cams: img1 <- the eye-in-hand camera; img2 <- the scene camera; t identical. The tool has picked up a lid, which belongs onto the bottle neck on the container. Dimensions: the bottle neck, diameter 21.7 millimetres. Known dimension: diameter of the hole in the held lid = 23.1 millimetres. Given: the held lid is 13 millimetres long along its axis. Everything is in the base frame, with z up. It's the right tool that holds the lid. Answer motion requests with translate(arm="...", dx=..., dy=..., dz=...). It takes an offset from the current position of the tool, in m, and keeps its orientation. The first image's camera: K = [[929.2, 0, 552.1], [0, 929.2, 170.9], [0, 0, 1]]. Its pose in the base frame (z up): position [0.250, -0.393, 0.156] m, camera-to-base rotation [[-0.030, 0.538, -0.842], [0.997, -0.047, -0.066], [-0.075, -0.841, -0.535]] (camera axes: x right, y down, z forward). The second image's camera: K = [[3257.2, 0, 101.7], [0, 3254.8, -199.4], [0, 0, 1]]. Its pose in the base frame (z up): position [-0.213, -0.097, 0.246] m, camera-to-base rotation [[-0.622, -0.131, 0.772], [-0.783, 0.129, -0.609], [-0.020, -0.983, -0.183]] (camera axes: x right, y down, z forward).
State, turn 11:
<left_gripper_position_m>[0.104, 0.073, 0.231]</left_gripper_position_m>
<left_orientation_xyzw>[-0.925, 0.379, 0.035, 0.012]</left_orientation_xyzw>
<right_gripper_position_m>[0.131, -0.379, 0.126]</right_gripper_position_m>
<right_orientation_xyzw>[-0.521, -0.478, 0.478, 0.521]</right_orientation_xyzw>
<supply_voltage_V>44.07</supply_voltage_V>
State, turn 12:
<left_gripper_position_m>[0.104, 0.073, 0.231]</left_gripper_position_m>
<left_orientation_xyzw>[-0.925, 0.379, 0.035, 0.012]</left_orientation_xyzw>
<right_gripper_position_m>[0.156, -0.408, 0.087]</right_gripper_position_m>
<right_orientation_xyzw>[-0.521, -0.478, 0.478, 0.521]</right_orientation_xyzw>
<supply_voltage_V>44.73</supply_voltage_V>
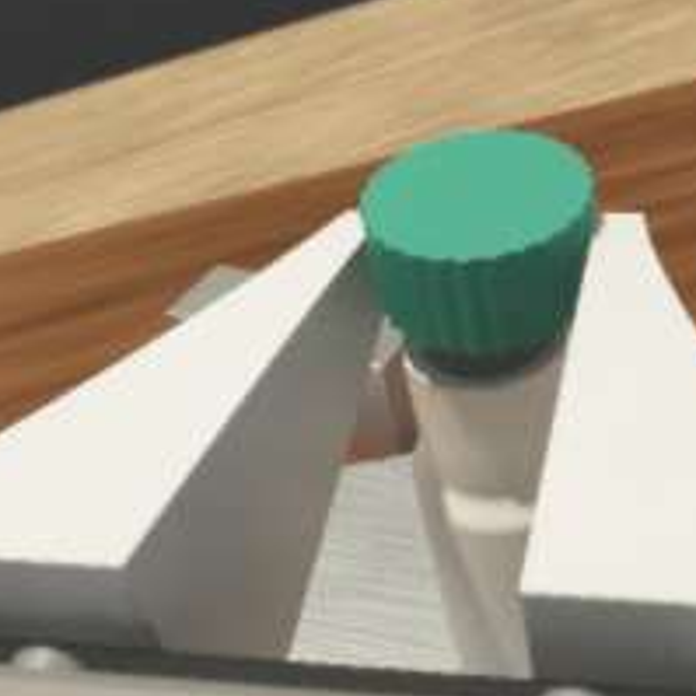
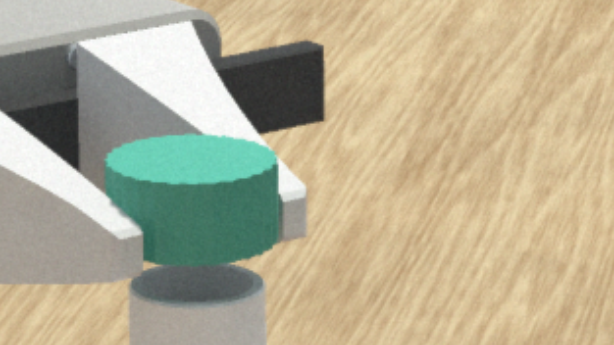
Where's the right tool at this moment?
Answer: [0.156, -0.408, 0.087]
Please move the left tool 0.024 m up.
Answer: translate(arm="left", dx=0.000, dy=0.000, dz=0.024)
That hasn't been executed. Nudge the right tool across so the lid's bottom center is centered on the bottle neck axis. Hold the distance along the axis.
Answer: translate(arm="right", dx=0.001, dy=-0.001, dz=0.000)
